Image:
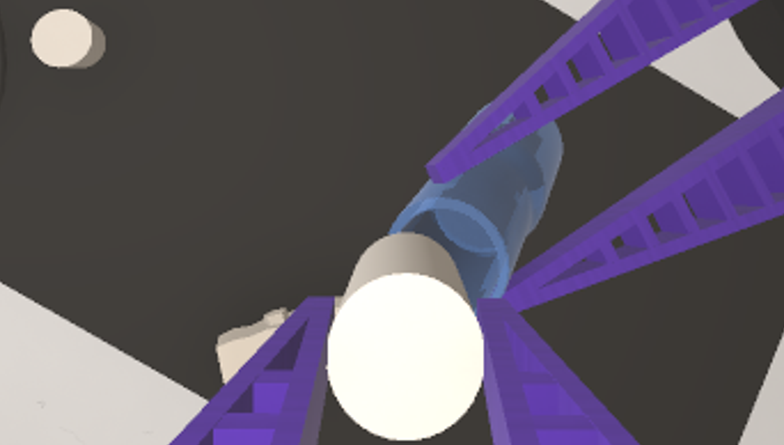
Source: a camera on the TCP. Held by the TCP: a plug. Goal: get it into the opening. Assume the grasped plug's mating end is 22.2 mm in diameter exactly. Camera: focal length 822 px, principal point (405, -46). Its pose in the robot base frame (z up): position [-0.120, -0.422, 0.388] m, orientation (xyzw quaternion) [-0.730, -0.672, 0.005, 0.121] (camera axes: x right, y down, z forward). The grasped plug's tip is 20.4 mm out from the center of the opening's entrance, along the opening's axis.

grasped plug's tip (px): (406, 289)
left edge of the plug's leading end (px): (351, 286)
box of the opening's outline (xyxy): [394, 208, 498, 315]
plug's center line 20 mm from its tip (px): (405, 322)
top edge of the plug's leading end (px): (406, 232)
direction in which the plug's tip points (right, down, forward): [0.00, 0.12, 0.99]
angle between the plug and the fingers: 7 deg
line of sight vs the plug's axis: 15 deg
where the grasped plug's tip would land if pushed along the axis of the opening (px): (432, 248)
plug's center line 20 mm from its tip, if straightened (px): (372, 339)
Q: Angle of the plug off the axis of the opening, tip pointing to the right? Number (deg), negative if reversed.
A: -16
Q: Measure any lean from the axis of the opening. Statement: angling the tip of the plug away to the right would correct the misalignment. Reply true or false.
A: true
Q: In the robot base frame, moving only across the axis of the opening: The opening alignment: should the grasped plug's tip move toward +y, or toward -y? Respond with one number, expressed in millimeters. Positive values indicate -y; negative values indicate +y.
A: -2.5
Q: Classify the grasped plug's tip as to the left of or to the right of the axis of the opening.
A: left
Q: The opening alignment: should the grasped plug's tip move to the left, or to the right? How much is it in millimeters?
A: 2.9 mm right
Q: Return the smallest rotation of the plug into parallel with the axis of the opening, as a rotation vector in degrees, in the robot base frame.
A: [17, 7, 0]
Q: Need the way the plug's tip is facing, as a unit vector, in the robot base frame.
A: [-0.05, 0.16, -0.99]
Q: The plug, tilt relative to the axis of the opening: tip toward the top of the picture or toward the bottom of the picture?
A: down
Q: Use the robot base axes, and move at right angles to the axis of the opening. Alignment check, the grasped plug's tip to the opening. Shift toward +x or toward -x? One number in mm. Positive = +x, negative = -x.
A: 2.9
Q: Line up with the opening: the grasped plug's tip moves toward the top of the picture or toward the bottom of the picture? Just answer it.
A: down
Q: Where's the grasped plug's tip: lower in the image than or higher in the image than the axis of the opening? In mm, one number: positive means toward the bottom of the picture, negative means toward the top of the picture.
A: -2.5
